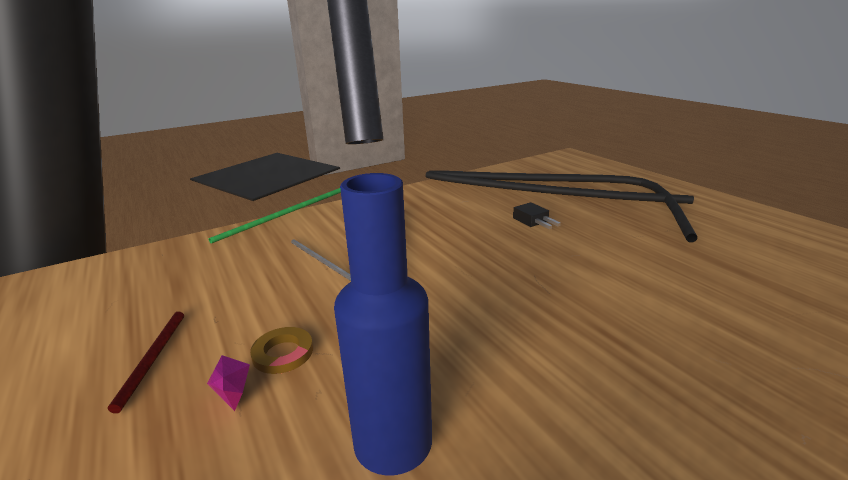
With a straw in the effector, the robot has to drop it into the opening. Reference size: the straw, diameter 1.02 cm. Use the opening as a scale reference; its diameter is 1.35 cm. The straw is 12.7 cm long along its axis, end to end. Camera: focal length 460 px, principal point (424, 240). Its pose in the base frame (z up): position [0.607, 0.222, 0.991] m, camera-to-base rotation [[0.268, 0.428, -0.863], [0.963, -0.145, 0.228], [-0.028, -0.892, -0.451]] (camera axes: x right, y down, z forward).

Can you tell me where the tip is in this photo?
(364, 141)

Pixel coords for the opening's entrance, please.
(371, 182)

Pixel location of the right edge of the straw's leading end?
(383, 139)

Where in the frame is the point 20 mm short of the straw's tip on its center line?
(355, 64)

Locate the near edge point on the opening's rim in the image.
(372, 191)

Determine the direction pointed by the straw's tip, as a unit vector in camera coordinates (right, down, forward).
[0.11, 0.99, 0.13]

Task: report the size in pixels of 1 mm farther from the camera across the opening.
1.2

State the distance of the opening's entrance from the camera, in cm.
12.7 cm

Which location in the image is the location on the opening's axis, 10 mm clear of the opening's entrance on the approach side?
(368, 146)

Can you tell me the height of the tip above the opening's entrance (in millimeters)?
10.4

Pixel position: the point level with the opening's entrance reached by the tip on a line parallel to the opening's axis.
(367, 178)

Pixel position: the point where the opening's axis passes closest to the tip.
(368, 144)

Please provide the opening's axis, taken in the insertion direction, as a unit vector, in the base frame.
[0.00, 0.00, -1.00]

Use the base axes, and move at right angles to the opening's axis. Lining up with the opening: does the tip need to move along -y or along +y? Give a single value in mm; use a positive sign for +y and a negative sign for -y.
0.4

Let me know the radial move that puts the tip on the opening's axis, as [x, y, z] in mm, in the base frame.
[3.4, 0.4, 0.0]

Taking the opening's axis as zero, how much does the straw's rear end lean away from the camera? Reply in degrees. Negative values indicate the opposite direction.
20

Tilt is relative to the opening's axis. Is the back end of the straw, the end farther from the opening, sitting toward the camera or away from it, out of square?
Away from it

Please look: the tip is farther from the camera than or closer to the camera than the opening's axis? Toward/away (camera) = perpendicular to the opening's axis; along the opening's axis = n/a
Farther

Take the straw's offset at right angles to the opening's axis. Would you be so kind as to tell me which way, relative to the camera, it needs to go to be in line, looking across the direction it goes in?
Toward the camera

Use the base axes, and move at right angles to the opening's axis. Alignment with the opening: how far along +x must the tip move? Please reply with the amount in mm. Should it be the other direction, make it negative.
3.4

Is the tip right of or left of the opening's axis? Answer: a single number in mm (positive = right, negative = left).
-0.9

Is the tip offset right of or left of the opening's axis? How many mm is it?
0.9 mm left

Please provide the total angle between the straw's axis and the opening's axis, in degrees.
20
